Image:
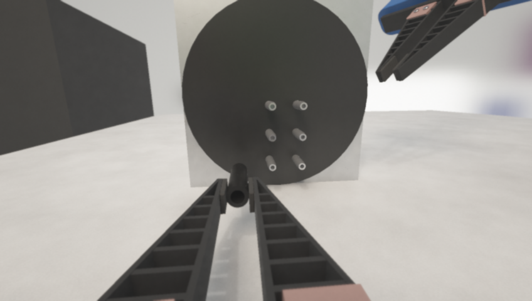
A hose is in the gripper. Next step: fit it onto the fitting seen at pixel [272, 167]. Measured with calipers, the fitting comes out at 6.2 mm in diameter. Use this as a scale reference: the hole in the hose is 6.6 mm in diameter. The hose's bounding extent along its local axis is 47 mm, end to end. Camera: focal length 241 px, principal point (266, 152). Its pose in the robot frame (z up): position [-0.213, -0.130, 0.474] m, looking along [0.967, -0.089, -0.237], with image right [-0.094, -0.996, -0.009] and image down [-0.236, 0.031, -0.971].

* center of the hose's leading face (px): (239, 170)
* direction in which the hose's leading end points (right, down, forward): [-0.09, -0.18, 0.98]
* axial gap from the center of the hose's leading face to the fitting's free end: 0.0099 m
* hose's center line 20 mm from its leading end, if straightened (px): (238, 181)
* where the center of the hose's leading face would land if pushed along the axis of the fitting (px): (239, 166)

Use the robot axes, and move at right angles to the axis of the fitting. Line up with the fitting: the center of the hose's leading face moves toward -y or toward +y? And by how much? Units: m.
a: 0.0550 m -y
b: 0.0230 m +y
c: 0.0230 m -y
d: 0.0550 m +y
c

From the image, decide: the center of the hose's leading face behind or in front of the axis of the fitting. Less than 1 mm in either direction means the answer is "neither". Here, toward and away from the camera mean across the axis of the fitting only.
in front

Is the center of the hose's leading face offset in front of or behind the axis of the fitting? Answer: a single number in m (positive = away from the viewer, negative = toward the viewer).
-0.0051

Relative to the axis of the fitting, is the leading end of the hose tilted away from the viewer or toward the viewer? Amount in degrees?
3.1° away

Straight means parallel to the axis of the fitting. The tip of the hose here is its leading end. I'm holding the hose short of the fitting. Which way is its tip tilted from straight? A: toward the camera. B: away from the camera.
B

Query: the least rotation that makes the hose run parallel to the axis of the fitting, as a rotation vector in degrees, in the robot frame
[0, -3, 0]

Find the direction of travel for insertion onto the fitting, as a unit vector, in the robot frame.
[1.00, 0.00, 0.00]

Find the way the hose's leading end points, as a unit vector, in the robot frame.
[1.00, 0.00, -0.06]
